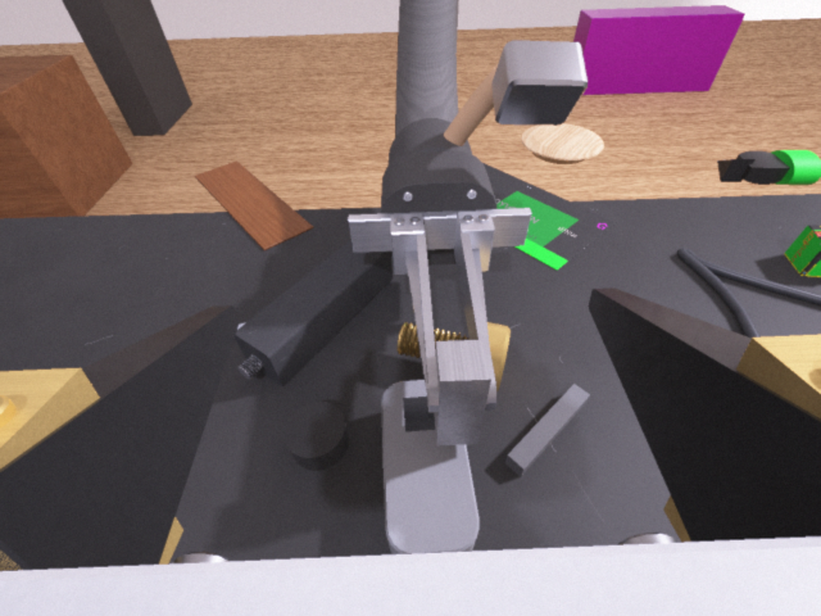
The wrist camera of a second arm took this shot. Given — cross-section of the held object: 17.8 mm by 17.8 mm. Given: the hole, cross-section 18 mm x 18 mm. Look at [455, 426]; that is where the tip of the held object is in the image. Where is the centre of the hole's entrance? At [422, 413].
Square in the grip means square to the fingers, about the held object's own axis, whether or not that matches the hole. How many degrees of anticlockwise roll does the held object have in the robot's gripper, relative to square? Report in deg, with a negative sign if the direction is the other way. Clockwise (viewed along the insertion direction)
0

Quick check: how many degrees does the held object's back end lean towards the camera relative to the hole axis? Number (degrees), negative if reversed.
-1

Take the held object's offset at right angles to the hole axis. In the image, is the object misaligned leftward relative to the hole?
No

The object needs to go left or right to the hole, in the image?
Left

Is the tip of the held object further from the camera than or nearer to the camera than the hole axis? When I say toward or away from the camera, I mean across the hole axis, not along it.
Nearer

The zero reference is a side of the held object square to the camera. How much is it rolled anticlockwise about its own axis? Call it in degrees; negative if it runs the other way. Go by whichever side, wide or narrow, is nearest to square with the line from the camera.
12
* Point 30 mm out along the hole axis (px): [422, 378]
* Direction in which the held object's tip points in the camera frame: [0.02, 0.69, 0.72]
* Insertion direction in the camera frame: [0.03, 0.68, 0.73]
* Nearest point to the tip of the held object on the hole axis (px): [422, 405]
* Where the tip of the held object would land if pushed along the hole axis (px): [454, 433]
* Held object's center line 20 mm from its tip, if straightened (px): [457, 403]
